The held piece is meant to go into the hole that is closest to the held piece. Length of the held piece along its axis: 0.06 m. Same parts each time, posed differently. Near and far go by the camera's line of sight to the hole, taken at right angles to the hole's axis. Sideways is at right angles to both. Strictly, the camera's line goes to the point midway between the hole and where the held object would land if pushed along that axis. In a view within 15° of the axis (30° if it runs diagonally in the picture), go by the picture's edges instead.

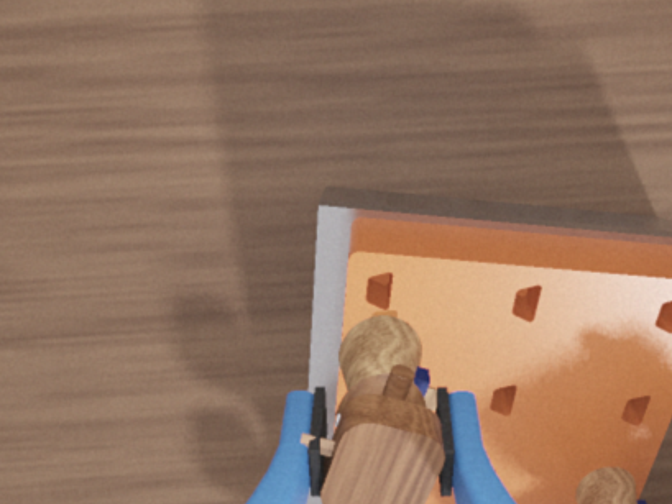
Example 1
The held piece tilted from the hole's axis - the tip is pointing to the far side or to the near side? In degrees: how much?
Far side, 3°
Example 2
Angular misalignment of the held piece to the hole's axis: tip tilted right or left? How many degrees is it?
0°
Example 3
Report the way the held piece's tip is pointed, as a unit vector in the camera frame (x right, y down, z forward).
[-0.01, -0.53, 0.85]

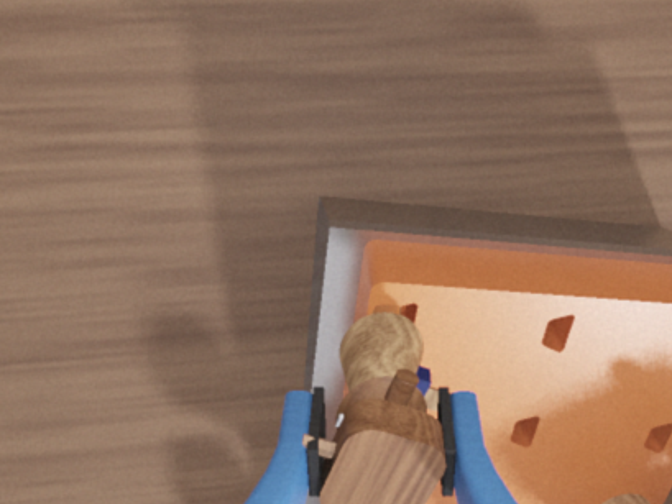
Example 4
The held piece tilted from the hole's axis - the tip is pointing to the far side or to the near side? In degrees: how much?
Far side, 2°
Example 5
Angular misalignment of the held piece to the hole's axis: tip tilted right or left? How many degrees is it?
Right, 5°
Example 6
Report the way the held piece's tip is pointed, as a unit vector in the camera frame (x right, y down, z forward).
[0.00, -0.58, 0.82]

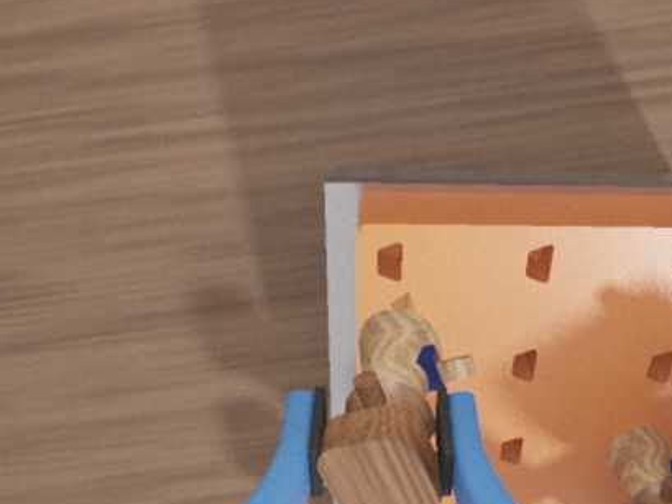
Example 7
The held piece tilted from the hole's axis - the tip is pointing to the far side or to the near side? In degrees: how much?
Near side, 4°
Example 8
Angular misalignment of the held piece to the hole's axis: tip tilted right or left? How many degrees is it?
Right, 6°
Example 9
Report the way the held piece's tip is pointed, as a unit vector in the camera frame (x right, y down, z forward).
[0.11, -0.63, 0.77]

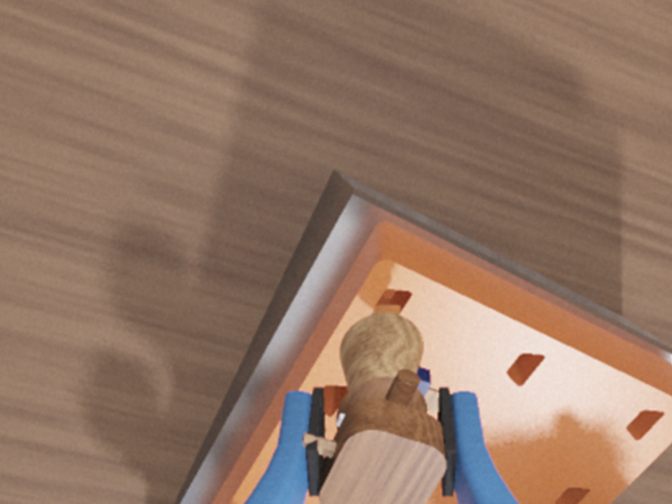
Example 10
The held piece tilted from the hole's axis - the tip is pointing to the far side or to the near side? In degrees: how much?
0°
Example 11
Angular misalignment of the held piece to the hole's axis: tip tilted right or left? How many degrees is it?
0°
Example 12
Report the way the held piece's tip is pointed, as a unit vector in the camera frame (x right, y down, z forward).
[0.00, -0.58, 0.82]

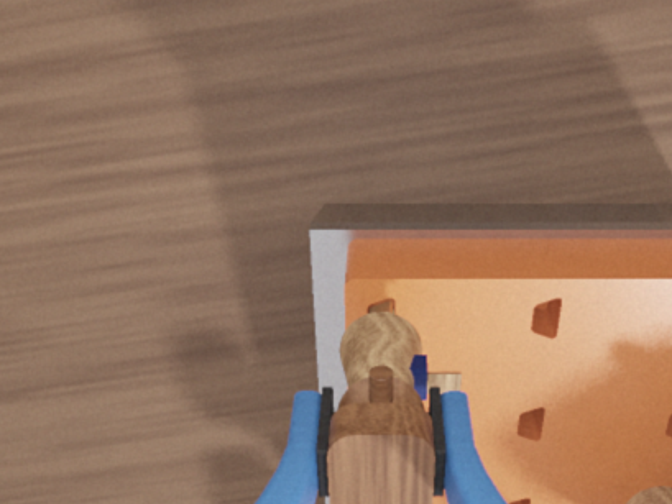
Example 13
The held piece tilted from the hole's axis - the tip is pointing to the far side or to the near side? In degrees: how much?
0°
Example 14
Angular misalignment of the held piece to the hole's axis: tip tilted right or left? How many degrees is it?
0°
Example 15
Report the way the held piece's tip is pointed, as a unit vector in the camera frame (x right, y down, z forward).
[0.00, -0.58, 0.82]

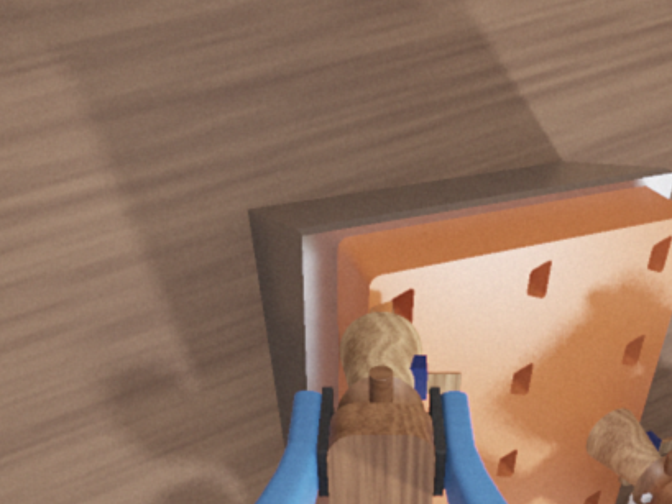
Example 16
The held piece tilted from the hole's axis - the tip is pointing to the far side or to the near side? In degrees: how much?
Far side, 14°
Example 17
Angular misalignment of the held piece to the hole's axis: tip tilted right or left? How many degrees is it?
Right, 19°
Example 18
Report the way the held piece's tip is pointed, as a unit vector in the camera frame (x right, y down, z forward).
[0.00, -0.58, 0.82]

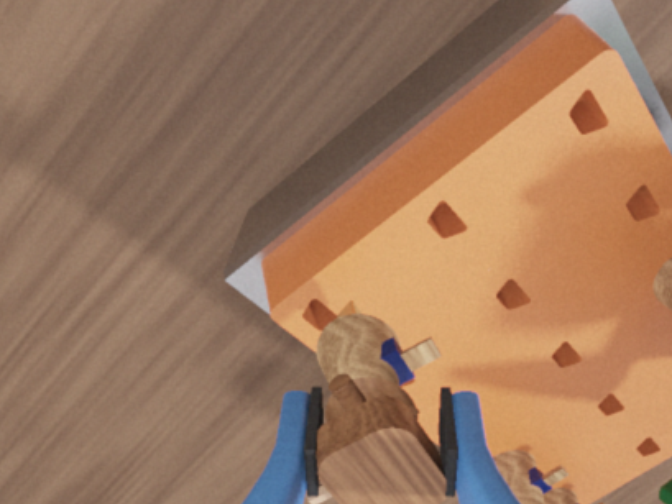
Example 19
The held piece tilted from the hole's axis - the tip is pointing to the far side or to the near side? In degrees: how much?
Far side, 10°
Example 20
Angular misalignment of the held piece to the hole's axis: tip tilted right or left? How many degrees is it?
Right, 3°
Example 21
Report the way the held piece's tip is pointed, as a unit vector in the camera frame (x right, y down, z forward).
[-0.13, -0.57, 0.81]
